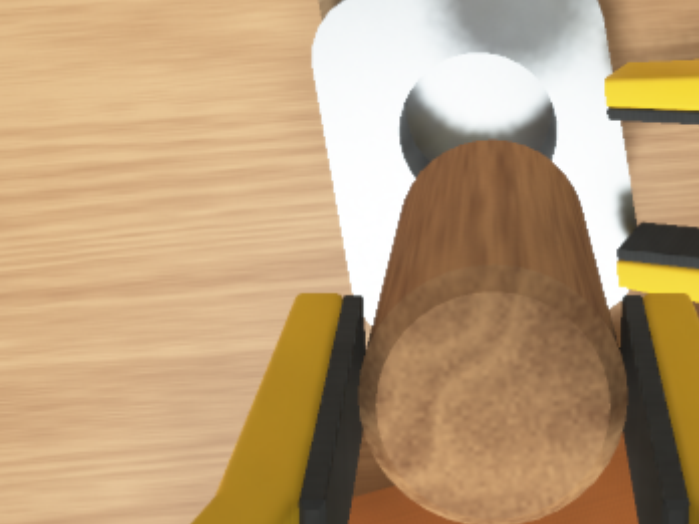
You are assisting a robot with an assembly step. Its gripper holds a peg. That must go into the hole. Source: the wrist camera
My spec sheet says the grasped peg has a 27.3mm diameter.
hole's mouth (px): x=478, y=131

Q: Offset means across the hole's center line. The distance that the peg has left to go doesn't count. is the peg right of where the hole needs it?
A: yes

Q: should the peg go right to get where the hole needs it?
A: no
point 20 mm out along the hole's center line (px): x=477, y=161
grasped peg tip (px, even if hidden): x=491, y=227
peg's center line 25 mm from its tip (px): x=492, y=295

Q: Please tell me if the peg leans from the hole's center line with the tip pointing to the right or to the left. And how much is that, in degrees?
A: 0°

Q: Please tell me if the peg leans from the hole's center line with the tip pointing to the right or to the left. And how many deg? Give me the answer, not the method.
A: 0°

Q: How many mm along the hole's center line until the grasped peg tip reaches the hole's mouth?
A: Unclear from nearly end-on: probably 38 to 60 mm. A look from the side would help.
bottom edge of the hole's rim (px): x=478, y=209
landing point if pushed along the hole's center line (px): x=491, y=150

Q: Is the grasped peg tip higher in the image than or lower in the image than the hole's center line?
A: lower

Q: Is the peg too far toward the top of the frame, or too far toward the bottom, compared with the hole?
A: Too far toward the bottom
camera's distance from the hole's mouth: 20.9 cm
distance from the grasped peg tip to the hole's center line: 4.3 mm
